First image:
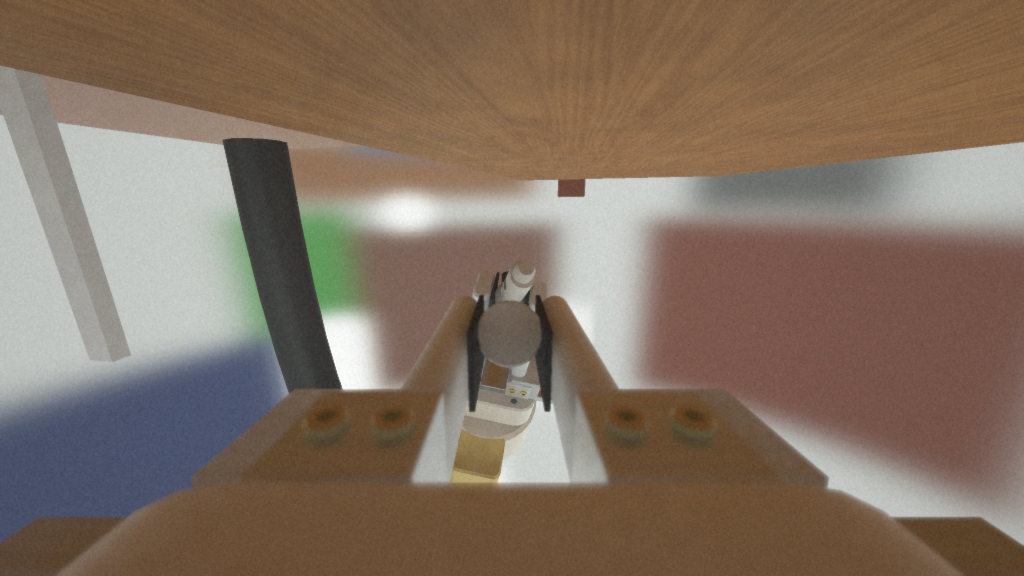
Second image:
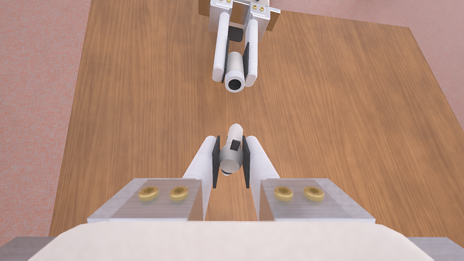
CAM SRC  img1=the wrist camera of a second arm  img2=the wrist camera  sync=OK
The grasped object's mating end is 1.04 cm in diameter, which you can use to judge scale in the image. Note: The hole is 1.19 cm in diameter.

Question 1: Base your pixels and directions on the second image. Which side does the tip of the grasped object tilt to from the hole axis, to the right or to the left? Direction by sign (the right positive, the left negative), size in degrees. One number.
6.6
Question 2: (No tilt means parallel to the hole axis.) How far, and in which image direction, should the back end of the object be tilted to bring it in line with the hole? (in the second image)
6.6° to the right
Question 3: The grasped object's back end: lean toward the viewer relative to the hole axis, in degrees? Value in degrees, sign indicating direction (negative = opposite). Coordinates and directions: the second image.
17.6
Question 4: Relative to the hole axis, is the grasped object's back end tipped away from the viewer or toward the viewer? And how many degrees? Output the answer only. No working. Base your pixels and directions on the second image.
17.6° toward
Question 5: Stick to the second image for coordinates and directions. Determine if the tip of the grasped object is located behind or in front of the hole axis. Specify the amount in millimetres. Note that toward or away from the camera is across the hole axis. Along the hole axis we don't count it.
30 mm behind
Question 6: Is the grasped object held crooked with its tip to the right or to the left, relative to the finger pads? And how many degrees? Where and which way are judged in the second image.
7.3° right
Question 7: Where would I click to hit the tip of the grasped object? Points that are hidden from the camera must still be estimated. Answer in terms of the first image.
(526, 267)
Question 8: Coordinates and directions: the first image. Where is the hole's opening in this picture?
(509, 329)
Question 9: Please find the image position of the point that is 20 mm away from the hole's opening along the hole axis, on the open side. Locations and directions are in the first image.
(509, 328)
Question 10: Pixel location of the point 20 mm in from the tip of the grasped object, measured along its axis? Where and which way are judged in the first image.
(517, 283)
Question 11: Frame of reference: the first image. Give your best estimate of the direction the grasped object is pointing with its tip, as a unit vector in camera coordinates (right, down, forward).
[0.18, -0.37, -0.91]
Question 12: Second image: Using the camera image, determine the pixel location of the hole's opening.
(234, 84)
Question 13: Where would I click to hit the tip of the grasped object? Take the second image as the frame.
(236, 126)
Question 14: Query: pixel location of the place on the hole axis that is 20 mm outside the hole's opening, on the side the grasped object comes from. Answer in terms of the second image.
(235, 99)
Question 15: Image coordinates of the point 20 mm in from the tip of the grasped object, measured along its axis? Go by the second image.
(234, 139)
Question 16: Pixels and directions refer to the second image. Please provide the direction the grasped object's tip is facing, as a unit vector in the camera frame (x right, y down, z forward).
[0.13, -0.56, 0.82]
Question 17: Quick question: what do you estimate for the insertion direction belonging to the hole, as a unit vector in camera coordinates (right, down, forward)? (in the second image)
[0.00, -0.79, 0.62]
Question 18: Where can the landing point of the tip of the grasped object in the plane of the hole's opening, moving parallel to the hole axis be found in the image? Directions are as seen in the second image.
(236, 108)
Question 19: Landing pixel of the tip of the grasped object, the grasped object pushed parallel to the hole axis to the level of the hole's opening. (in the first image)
(529, 258)
